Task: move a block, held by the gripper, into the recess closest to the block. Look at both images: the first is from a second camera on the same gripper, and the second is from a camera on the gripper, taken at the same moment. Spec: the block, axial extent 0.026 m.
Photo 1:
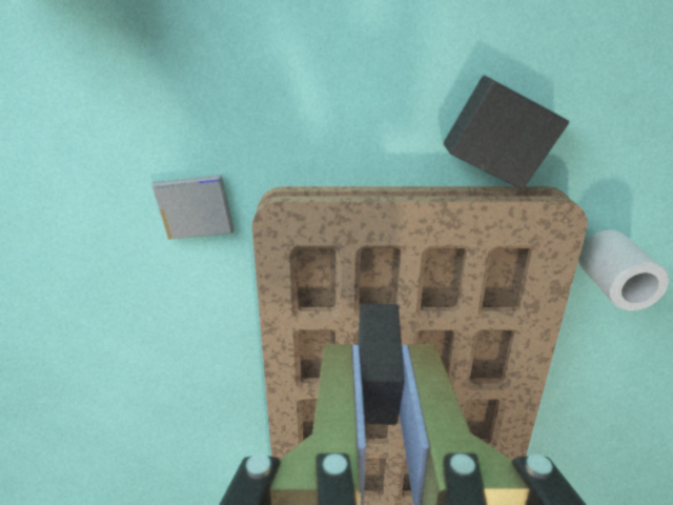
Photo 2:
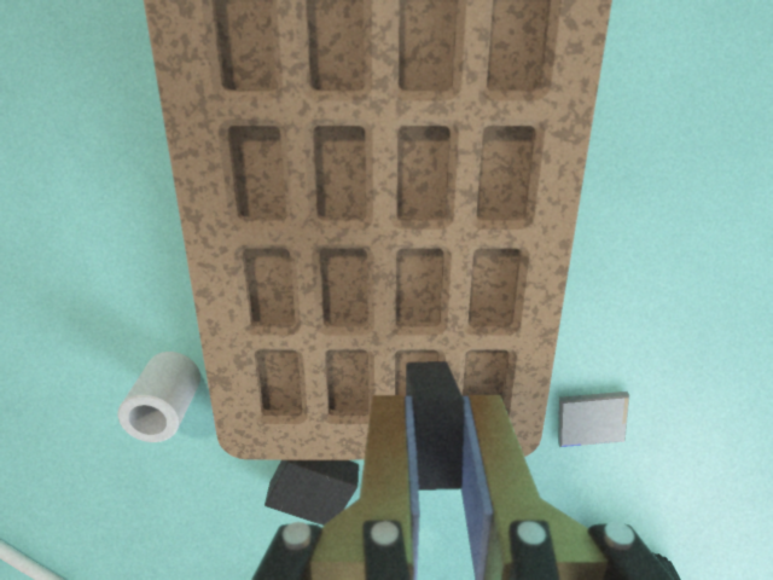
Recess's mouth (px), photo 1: (379, 283)
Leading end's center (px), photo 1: (377, 327)
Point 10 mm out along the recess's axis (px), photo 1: (382, 300)
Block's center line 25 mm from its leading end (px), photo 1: (379, 400)
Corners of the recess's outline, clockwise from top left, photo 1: (361, 250), (402, 250), (397, 314), (359, 314)
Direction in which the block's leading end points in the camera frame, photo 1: [0.04, -0.68, 0.73]
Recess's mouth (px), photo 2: (416, 387)
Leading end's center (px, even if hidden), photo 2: (426, 400)
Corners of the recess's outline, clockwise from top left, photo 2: (395, 353), (439, 353), (436, 419), (394, 419)
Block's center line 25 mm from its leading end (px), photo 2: (438, 443)
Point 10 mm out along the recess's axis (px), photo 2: (418, 408)
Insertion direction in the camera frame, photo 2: [0.00, -0.45, 0.89]
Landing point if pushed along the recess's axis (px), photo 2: (422, 369)
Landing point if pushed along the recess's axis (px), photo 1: (373, 300)
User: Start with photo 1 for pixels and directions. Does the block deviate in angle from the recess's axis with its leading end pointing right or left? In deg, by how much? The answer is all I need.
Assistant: Right, 5°
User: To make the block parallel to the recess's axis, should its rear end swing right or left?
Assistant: Right
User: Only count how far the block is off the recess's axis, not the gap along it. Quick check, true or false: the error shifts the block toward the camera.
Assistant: False
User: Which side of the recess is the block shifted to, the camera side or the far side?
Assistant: The far side, 6.1 mm.
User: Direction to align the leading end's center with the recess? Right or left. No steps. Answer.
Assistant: Right
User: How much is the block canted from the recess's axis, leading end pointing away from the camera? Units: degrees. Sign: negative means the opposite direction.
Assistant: -14
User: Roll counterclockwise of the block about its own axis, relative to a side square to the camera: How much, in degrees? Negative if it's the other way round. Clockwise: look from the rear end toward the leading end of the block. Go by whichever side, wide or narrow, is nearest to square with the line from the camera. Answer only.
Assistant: -4
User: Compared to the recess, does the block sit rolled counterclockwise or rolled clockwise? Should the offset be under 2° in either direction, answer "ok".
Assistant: ok
